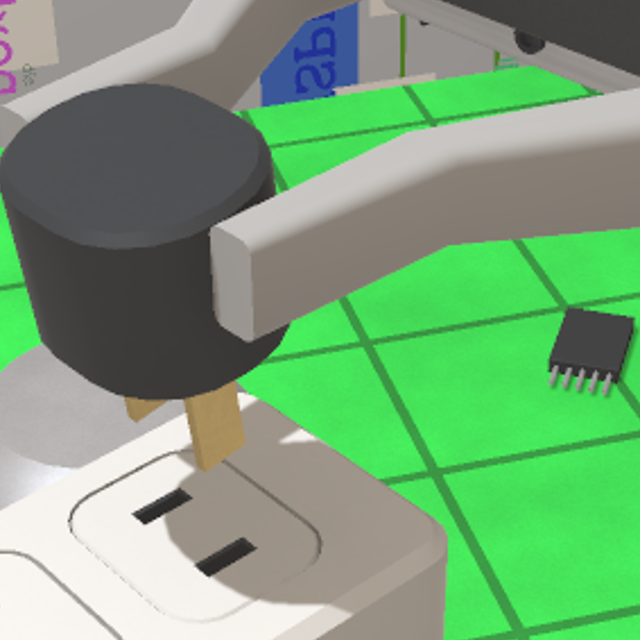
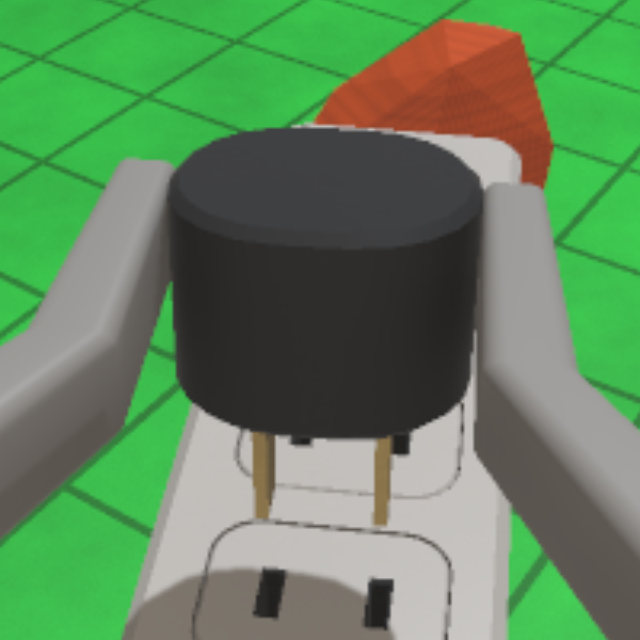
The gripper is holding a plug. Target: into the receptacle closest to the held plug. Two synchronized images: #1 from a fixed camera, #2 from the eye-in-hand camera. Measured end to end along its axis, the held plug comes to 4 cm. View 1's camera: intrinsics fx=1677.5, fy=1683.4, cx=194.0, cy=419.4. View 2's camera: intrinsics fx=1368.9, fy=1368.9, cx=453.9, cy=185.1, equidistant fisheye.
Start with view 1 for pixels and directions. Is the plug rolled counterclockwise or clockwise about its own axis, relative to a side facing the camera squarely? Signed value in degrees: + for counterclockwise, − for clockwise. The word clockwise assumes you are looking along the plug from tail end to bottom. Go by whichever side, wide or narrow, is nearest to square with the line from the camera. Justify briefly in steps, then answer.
Across its bottom, its midline runs from (166, 446) to (206, 418)
Square to the camera, that would run from (160, 437) to (212, 427)
So it's rolled about 33° counterclockwise
Answer: 33
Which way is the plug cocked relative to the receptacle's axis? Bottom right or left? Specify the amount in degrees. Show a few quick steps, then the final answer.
Bottom at (186, 432)
30 mm back along its center line: (145, 228)
If it were straight, that would be at (170, 212)
The difference has a component of 26.0 px left
At about 9.36 px/mm, that's 26.0 / 9.36 = 2.8 mm
Its tail end leans asin(2.8 / 30) = 5° that way, so its bottom points right
Answer: Right, 5 degrees
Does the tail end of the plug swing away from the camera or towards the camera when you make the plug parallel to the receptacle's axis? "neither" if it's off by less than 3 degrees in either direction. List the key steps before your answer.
If it were straight, the plug would be seen about 52° from end-on
It's seen about 47° from end-on
Its tail end leans 52 - 47 = 5° towards the camera, so its bottom points away from the camera
Answer: Away
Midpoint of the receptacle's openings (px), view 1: (193, 531)
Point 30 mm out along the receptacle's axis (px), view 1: (178, 331)
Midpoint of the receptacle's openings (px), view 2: (324, 598)
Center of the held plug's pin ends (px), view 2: (323, 507)
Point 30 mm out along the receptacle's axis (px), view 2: (324, 407)
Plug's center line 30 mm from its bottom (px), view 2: (324, 264)
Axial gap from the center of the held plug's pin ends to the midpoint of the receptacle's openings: 15.5 mm
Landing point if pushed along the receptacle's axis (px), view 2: (323, 598)
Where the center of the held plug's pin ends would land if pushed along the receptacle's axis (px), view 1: (194, 530)
